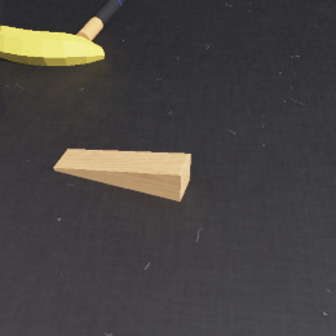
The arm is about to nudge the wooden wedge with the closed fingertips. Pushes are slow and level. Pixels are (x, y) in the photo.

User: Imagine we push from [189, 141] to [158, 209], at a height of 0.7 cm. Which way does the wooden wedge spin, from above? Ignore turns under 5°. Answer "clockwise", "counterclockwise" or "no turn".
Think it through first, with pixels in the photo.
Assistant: In the photo, it goes mostly down.
The center of mass is at [136, 170].
The push's line passes right of the center of mass.
Pushing down, right of the center of mass, turns it clockwise.
Answer: clockwise
